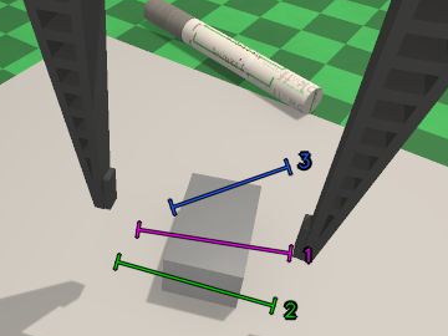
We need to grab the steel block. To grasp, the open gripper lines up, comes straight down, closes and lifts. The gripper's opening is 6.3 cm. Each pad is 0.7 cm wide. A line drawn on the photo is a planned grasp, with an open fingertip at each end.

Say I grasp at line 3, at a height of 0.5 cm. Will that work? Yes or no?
No
